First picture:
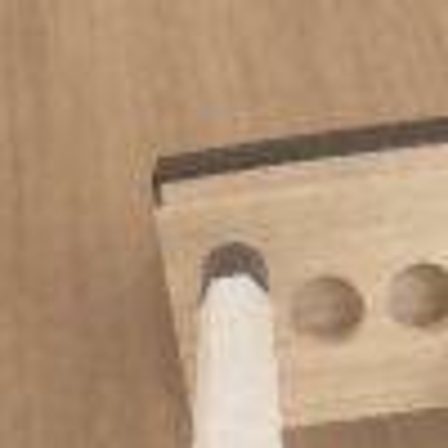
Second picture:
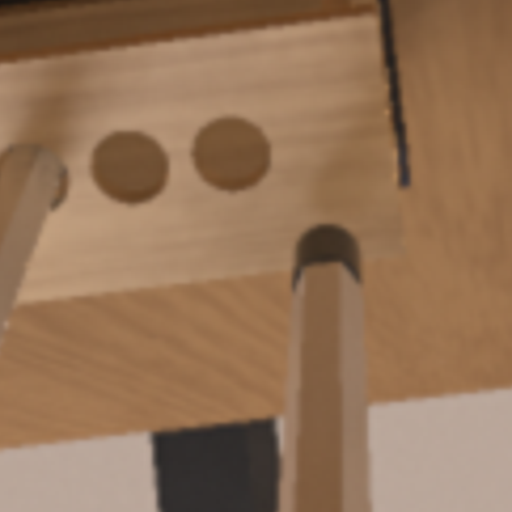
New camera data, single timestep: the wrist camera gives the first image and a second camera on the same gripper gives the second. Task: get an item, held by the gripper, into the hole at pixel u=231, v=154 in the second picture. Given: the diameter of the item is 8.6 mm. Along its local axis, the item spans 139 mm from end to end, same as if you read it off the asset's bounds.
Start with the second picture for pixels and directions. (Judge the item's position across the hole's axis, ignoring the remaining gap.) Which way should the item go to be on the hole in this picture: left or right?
left
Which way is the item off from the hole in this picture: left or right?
right
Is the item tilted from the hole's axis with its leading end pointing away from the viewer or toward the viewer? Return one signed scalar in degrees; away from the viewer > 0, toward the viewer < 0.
5.4
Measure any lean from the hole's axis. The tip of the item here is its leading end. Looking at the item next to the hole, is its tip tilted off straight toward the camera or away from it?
Its tip is tilted off away from the camera.
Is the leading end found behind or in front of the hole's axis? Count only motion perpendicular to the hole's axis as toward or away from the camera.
Behind
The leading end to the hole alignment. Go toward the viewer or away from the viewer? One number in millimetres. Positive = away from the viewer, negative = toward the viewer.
-7.7
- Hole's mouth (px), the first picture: [327, 311]
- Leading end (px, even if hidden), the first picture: [234, 270]
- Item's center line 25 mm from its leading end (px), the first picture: [235, 336]
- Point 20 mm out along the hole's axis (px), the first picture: [337, 349]
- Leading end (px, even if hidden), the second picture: [327, 253]
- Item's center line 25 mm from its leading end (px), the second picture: [326, 327]
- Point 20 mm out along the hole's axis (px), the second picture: [222, 216]
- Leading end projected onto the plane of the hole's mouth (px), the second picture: [328, 215]
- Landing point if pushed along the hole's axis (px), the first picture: [234, 253]
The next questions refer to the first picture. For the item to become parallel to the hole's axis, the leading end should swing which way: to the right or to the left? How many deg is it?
0.1 deg left
